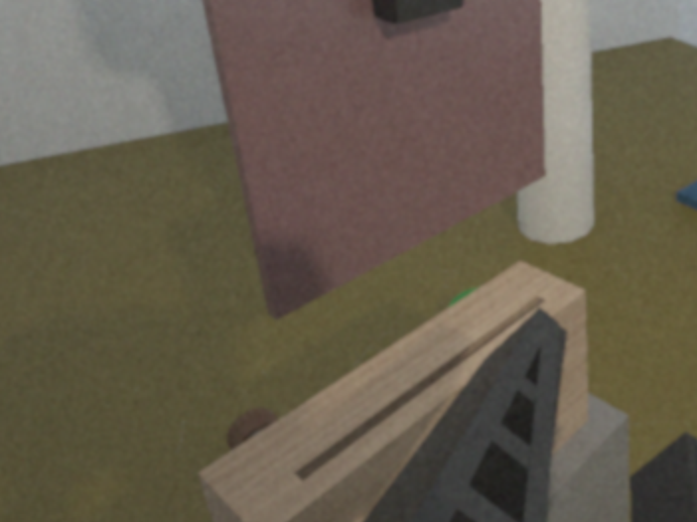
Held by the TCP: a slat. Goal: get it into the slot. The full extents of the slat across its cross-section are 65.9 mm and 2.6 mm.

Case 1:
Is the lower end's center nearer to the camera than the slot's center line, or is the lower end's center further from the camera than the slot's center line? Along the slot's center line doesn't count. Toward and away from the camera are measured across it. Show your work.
Lower end at (429, 235), slot at (439, 373)
Gap along the axis ≈ 33.4 mm
Pushed straight in, it lands at (445, 368)
Its miss has a component of 3.5 px further from the camera
Scale that way ≈ 3.16 px/mm
Offset = 3.5 / 3.16 = 1.1 mm
Answer: further
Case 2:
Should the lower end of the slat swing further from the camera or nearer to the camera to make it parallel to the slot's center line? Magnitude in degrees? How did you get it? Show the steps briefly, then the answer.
If it were straight, the slat would be seen about 60° from end-on
It's seen about 59° from end-on
Its tail end leans 60 - 59 = 1° nearer to the camera, so its lower end points further from the camera
Answer: 1° nearer
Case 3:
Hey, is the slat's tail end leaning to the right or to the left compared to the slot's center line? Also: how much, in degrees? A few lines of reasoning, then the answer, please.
Lower end at (429, 235)
30 mm back along its center line: (415, 93)
If it were straight, that would be at (412, 92)
The difference has a component of 2.8 px to the right
At about 5.64 px/mm, that's 2.8 / 5.64 = 0.5 mm
Its tail end leans asin(0.5 / 30) = 1° that way, so its lower end points to the left
Answer: 1° right
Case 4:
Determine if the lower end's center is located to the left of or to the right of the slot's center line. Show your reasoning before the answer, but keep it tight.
Lower end at (429, 235), slot at (439, 373)
Gap along the axis ≈ 33.4 mm
Pushed straight in, it lands at (445, 368)
Its miss has a component of 6.6 px to the right
Scale that way ≈ 4.81 px/mm
Offset = 6.6 / 4.81 = 1.4 mm
Answer: right
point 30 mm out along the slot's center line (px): (424, 253)
